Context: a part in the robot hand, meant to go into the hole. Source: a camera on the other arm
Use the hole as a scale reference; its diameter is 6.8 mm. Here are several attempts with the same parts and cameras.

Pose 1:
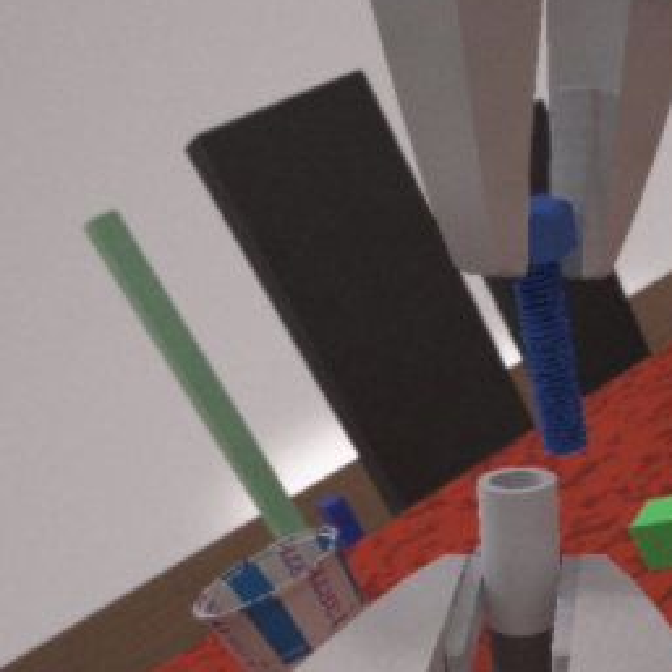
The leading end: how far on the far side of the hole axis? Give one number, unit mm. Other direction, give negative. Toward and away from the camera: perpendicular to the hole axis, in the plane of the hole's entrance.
7.2
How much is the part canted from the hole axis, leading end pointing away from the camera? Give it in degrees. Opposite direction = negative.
10.4

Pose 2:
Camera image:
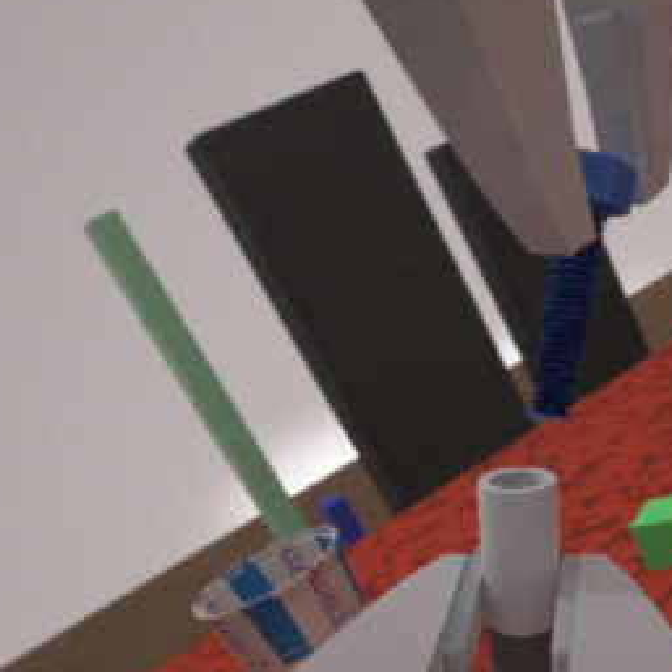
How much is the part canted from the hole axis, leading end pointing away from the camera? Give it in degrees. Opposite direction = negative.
-14.3

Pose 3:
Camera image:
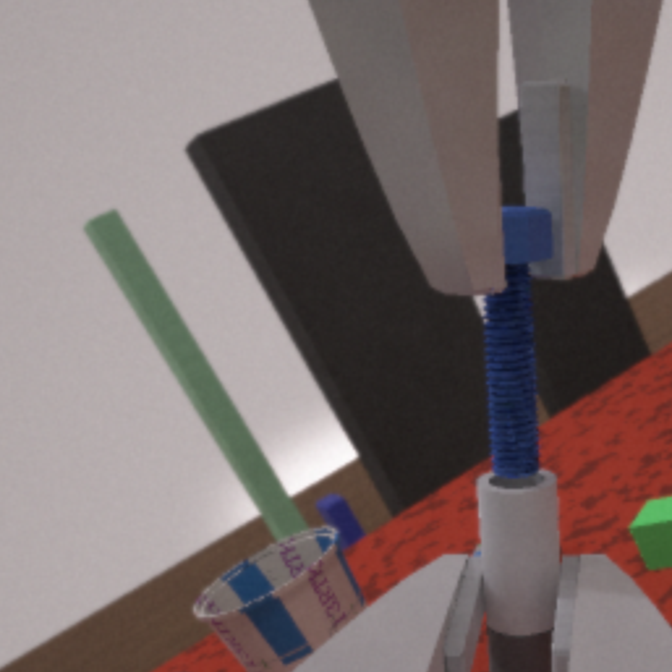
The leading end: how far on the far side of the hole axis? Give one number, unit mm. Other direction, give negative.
0.0
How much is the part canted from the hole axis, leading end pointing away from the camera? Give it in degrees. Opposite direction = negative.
0.0

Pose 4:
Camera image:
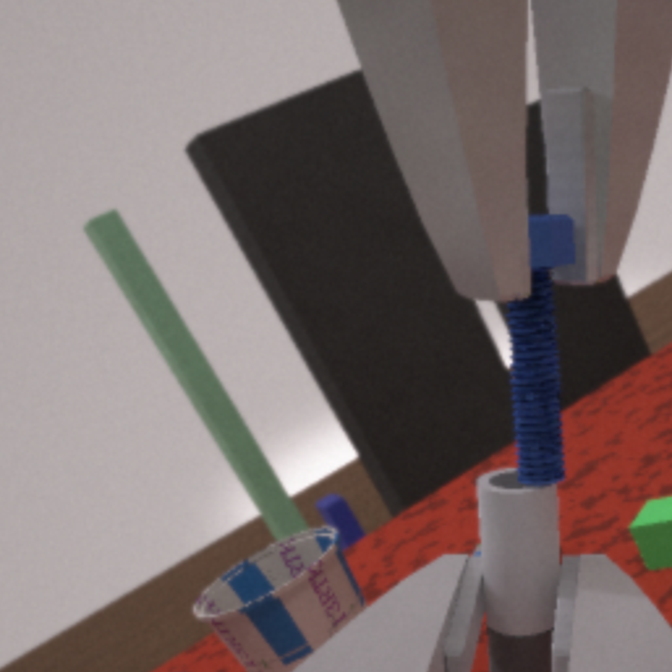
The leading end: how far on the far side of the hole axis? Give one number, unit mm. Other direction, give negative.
-1.4
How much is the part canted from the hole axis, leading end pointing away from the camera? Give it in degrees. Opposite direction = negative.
-3.7

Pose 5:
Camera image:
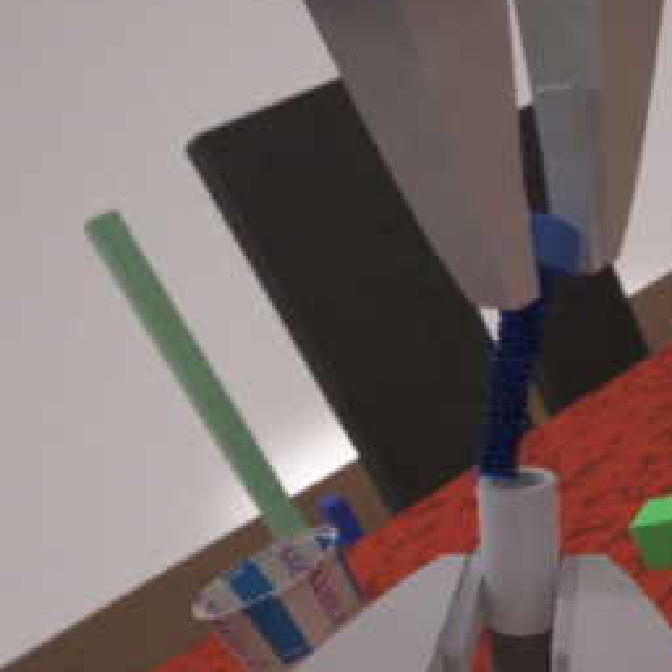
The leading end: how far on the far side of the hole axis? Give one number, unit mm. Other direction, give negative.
-2.0
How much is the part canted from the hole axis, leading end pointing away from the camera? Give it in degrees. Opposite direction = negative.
-15.0

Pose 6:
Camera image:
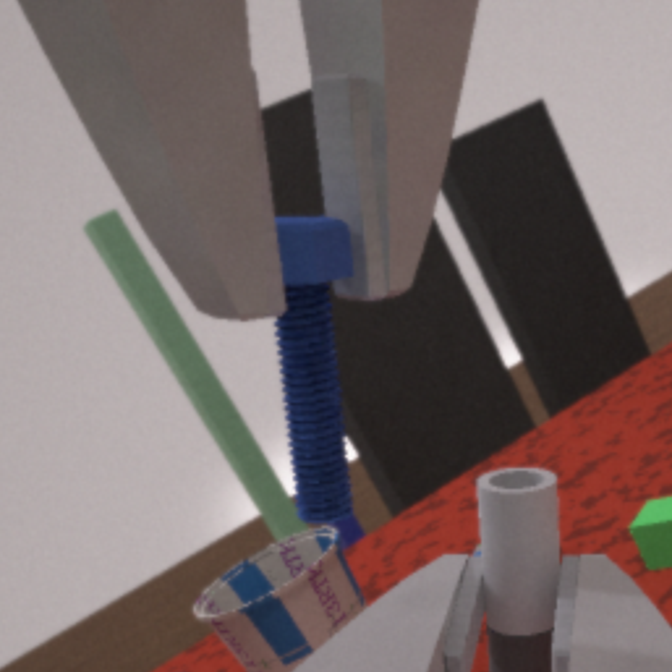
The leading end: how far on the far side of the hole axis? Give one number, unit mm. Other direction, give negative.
-10.5
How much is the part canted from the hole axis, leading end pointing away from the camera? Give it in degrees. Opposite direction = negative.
0.8

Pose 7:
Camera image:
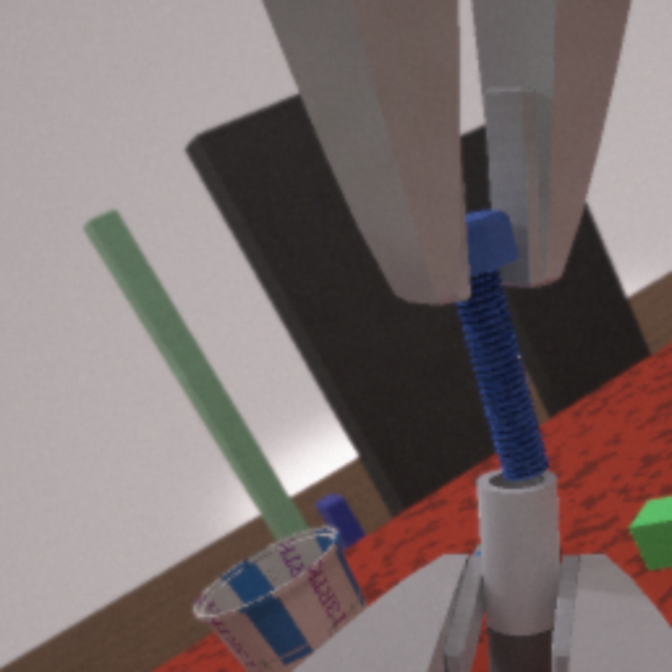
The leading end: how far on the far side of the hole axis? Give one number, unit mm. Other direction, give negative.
0.9
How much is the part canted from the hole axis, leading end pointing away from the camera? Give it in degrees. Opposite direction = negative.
2.4
